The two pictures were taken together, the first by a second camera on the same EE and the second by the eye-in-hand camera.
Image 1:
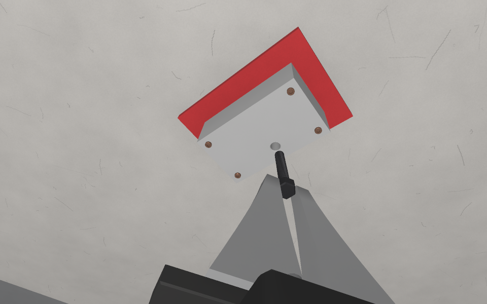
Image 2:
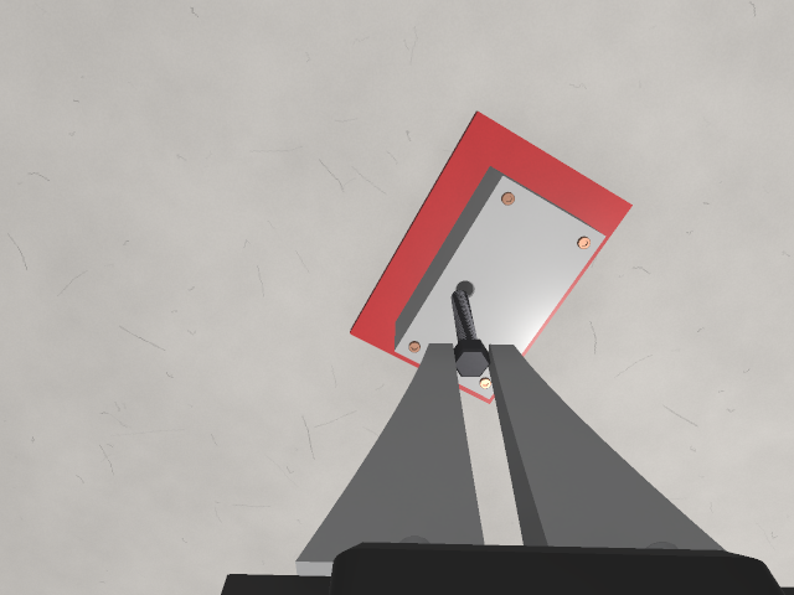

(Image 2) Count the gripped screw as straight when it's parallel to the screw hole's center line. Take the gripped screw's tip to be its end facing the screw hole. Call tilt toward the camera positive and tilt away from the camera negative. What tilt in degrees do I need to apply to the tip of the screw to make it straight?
-7°
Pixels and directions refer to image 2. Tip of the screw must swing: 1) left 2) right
1
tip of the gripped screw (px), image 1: (279, 154)
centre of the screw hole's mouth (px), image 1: (275, 146)
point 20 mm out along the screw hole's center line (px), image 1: (275, 165)
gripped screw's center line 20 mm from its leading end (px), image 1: (282, 171)
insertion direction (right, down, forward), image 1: [0.08, -0.57, 0.82]
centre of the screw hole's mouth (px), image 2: (464, 289)
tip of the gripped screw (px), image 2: (459, 296)
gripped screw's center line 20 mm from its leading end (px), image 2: (465, 327)
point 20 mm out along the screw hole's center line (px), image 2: (471, 310)
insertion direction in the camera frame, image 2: [0.01, -0.35, 0.94]
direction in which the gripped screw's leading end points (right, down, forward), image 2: [0.02, -0.47, 0.88]
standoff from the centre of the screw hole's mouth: 7 mm
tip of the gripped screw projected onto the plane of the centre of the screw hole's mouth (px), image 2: (457, 289)
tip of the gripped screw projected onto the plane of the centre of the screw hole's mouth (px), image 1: (279, 148)
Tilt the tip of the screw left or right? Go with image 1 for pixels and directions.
Right
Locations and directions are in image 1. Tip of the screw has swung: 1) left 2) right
1
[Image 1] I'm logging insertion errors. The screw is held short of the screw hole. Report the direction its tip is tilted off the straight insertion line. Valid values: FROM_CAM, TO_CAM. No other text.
FROM_CAM
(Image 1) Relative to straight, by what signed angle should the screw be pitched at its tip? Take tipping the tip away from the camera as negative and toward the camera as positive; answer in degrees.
+6°
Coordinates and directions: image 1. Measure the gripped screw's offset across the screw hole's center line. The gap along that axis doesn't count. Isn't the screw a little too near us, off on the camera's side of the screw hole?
No
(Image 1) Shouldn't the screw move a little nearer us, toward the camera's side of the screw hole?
Yes
